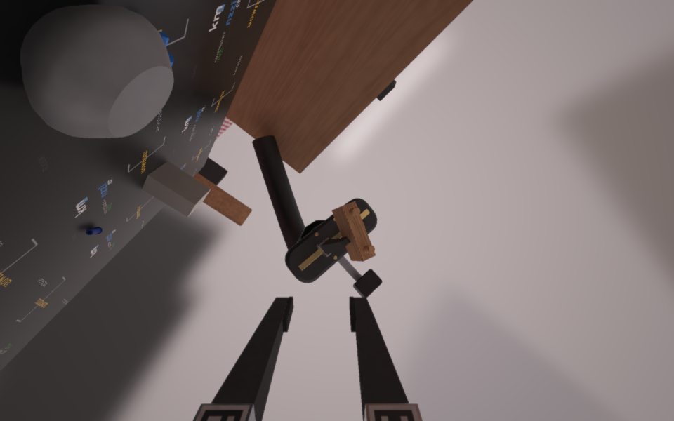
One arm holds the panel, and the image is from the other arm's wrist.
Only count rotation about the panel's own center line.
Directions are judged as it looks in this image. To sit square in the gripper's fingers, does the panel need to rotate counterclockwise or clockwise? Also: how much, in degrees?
17° counterclockwise
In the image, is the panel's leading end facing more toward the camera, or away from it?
Toward
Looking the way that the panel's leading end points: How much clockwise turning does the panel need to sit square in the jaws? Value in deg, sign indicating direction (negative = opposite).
17
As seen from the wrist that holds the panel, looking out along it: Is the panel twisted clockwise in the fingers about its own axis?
No
